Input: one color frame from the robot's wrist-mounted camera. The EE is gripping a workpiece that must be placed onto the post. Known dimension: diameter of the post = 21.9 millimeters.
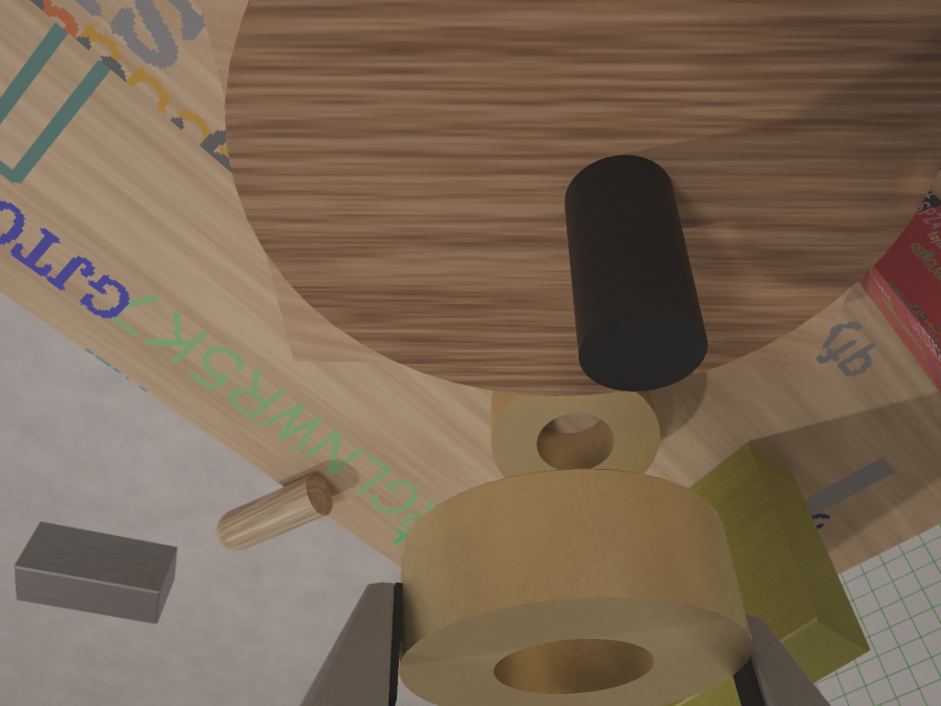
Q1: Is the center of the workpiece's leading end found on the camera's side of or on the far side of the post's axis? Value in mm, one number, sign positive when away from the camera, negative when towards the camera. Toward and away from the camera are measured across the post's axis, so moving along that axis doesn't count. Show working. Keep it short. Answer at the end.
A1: Leading end at [560, 551], post at [642, 352]
Gap along the axis ≈ 30.7 mm
Pushed straight on, it lands at [551, 398]
Its miss has a component of 35.9 px away from the camera
Scale that way ≈ 3.48 px/mm
Offset = 35.9 / 3.48 = 10.3 mm
Answer: 10.3

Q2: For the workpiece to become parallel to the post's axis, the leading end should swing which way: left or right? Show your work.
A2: Leading end at [560, 551]
10 mm back along its center line: [567, 612]
If it were straight, that would be at [564, 611]
The difference has a component of 2.8 px right
At about 6.58 px/mm, that's 2.8 / 6.58 = 0.4 mm
Its rear end leans asin(0.4 / 10) = 2° that way, so its leading end points left
Answer: Right

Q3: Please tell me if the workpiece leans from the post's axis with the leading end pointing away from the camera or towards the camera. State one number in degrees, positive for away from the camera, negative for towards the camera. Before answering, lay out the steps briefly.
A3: If it were straight, the workpiece would be seen about 63° from end-on
It's seen about 64° from end-on
Its rear end leans 64 - 63 = 1° away from the camera, so its leading end points towards the camera
Answer: -1

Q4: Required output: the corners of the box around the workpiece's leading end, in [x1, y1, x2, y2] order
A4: [401, 467, 721, 613]

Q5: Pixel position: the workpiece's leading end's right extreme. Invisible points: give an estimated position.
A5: [722, 533]

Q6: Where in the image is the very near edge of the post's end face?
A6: [641, 309]

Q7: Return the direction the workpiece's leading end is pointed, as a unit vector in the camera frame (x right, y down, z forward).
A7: [-0.03, -0.77, 0.64]

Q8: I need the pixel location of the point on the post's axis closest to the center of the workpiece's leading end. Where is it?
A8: [667, 511]
